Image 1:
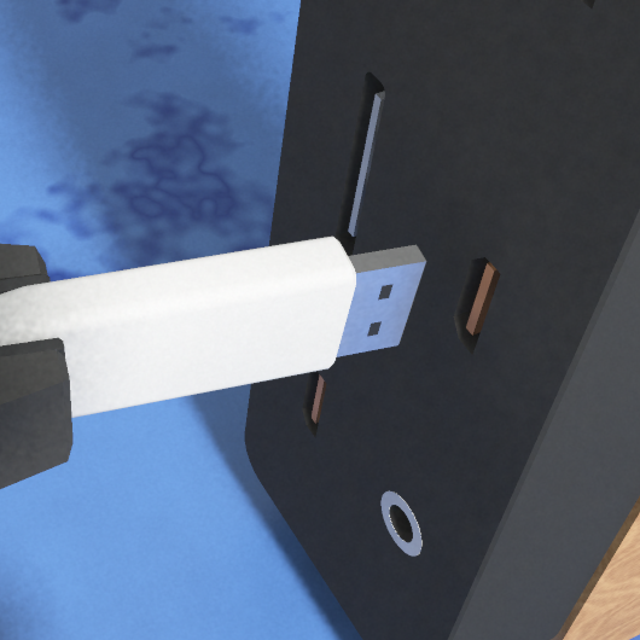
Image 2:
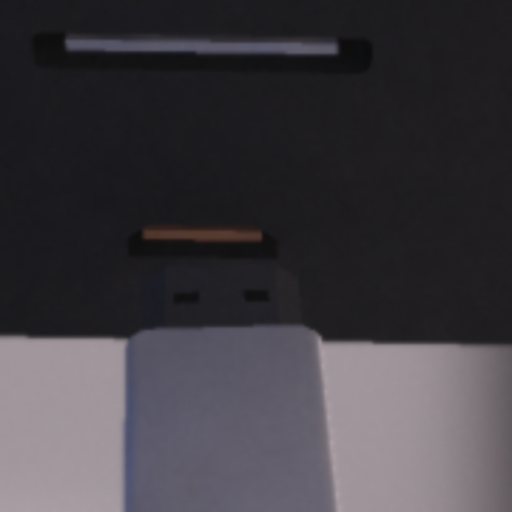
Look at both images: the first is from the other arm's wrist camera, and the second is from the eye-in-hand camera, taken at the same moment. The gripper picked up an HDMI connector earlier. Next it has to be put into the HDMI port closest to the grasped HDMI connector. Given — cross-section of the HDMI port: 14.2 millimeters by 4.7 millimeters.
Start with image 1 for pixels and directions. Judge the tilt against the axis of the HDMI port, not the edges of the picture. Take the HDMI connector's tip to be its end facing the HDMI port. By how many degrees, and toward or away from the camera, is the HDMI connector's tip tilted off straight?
3 degrees, toward the camera.
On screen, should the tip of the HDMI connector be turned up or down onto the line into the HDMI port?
up
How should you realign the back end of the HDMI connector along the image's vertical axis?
Tilt it down
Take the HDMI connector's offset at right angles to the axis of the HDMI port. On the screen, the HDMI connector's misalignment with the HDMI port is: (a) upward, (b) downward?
(a) upward
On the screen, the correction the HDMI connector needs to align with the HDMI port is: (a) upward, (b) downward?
(b) downward
